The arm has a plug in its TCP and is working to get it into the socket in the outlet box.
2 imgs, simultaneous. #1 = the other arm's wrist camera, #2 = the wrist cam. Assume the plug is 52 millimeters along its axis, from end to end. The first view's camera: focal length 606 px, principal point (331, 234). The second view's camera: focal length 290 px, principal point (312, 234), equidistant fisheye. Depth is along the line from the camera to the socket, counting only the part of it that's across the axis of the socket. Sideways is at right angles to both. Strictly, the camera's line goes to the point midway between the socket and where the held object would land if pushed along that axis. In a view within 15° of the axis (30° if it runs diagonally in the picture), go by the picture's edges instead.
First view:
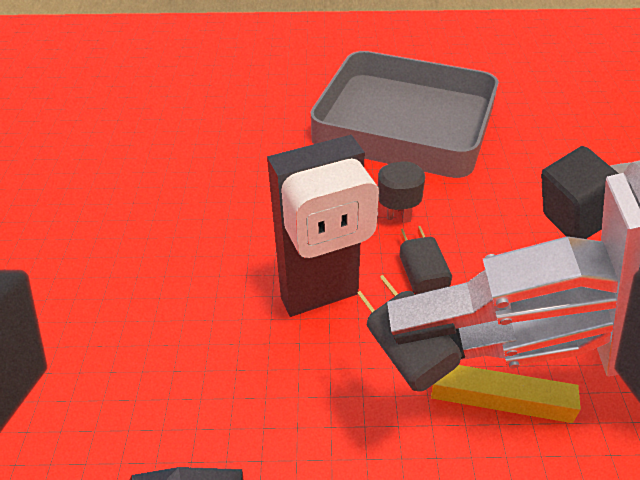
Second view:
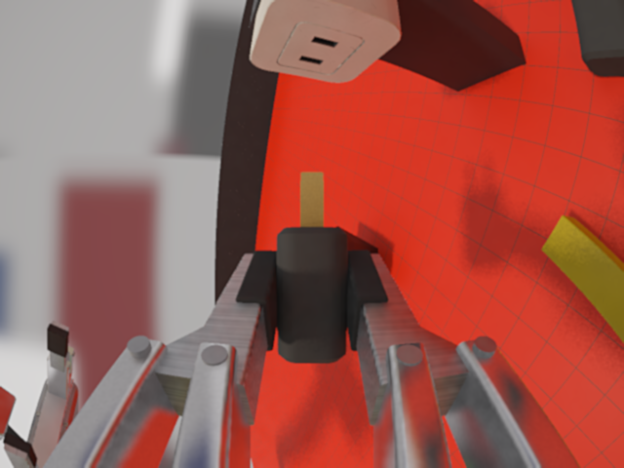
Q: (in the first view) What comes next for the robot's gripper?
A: Tilt the plug's rear end 5° left and 2° towards the camera, pivoting on its tip. Turn it 20° clockwise, as seen from its rear end. Then push it straight in.
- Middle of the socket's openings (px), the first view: (333, 223)
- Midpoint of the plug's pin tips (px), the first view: (371, 286)
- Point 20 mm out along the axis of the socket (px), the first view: (349, 250)
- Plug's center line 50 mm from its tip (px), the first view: (435, 368)
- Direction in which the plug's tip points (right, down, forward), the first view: [-0.48, -0.62, 0.61]
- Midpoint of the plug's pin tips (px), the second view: (311, 178)
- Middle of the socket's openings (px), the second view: (317, 51)
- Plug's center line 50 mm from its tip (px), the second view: (311, 344)
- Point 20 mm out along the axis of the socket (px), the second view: (315, 101)
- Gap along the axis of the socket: 45.2 mm
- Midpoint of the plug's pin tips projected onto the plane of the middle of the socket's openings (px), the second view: (317, 51)
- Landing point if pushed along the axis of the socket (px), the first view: (333, 223)
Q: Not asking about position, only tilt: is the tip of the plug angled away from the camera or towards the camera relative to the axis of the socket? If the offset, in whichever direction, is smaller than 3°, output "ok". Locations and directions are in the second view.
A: Away
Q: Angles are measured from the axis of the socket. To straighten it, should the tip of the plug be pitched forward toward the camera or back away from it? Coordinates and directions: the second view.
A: The tip should be pitched forward toward the camera.
